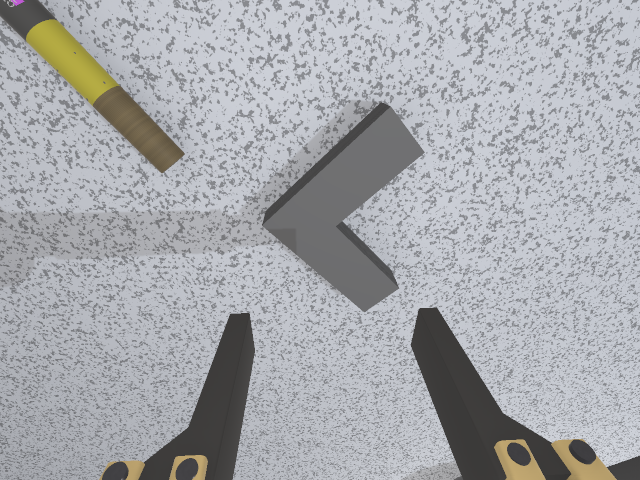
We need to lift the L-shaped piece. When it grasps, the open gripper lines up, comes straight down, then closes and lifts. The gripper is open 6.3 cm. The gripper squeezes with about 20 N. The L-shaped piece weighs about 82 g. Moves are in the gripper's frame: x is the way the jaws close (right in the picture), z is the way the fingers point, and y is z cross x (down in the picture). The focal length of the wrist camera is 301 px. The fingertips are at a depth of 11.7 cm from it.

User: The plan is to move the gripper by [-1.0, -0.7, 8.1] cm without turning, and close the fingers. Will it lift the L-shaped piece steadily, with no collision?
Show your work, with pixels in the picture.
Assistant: Open fingertips: [255, 223] and [358, 221]
Their height above the table: 0.7 cm
Way in: clear.
The fingers overlap it by 1.3 cm from their tips.
Width at the pads: 5.2 cm
Once gripped, the pads press on it about 20° from head-on.
Weight: about 82 g
Center of mass: [342, 220], 1.9 cm horizontally from the middle of where it's gripped
The pads can hold that.
Answer: Yes.
